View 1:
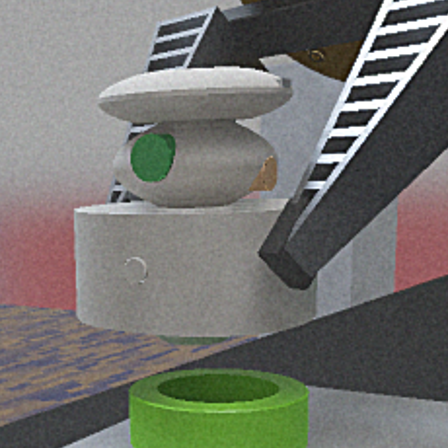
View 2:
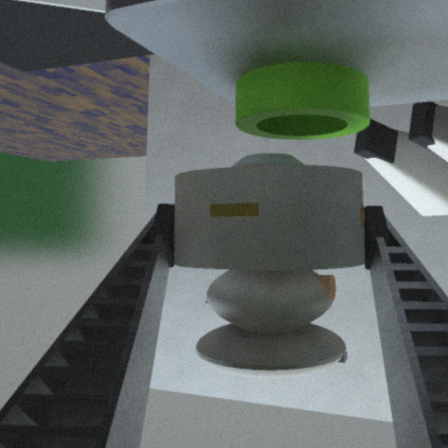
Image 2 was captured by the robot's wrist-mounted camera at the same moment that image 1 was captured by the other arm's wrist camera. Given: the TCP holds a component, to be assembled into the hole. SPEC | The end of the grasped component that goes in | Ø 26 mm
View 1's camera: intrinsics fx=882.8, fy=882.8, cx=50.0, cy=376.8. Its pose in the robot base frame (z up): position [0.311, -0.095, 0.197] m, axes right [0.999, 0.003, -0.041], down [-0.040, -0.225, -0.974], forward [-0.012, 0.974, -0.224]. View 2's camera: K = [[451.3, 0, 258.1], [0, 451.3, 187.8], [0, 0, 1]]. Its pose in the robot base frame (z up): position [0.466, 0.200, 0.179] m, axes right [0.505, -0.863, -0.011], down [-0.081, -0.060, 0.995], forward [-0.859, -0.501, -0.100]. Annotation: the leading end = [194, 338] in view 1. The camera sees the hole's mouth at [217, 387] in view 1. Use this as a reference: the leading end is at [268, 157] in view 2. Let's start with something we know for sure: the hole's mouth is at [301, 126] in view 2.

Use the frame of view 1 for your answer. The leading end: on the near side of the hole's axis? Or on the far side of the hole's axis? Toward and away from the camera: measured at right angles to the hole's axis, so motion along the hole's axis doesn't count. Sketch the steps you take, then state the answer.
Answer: View 1: leading end at [194, 338], hole at [217, 387]
View 2: leading end at [268, 157], hole at [301, 126]
Let g be the gap along the axis, d the offset away from view 1's camera, and s the offset to the right in view 1
s ≈ -5.7 mm
In view 1 it looks 12.3 mm out along the axis: 0.97 g + 0.24 d = 12.3
In view 2 it looks -10.4 mm across the axis (right is positive): -0.7 d + 0.71 s = -10.4
Solving: g = 10.4 mm, d = 9.1 mm
Answer: Far side
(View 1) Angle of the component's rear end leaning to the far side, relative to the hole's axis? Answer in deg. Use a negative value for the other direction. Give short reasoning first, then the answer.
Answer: If it were straight, the component would be seen about 79° from end-on
It's seen about 78° from end-on
Its rear end leans 79 - 78 = 1° to the near side, so its leading end points to the far side
Answer: -1
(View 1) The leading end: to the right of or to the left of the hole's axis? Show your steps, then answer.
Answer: Leading end at [194, 338], hole at [217, 387]
Gap along the axis ≈ 10.5 mm
Pushed straight in, it lands at [194, 379]
Its miss has a component of 23.1 px left
Scale that way ≈ 4.06 px/mm
Offset = 23.1 / 4.06 = 5.7 mm
Answer: Left
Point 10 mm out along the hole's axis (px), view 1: [217, 347]
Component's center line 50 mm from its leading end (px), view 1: [193, 134]
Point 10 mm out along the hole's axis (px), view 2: [301, 156]
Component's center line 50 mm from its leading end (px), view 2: [270, 317]
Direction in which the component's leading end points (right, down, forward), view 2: [-0.01, -1.00, 0.09]
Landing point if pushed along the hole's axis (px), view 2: [268, 124]
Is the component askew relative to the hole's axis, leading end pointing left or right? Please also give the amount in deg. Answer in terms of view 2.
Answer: Left, 1°
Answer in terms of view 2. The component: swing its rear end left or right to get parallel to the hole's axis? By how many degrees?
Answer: Left, 1°
